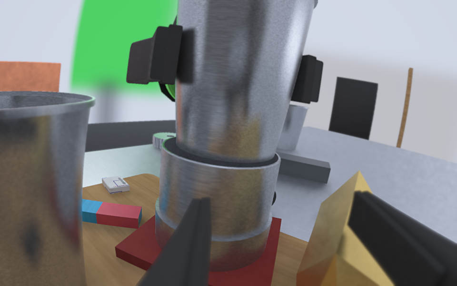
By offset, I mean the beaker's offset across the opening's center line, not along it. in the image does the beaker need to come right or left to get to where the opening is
left
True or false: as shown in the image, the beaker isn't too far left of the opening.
True
